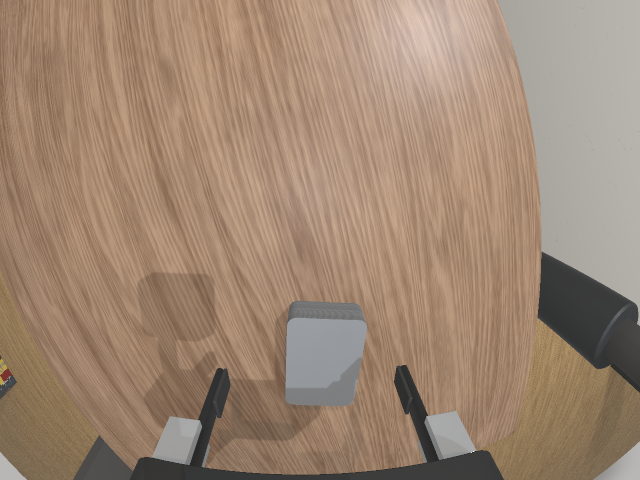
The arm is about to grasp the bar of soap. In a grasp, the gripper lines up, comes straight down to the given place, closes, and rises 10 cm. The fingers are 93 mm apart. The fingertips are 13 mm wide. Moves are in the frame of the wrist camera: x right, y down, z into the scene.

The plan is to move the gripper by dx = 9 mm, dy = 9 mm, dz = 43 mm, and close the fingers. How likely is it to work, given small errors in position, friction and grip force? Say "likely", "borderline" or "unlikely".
likely

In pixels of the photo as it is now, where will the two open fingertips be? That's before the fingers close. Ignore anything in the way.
(259, 363) and (392, 359)

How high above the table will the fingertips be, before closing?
19 mm
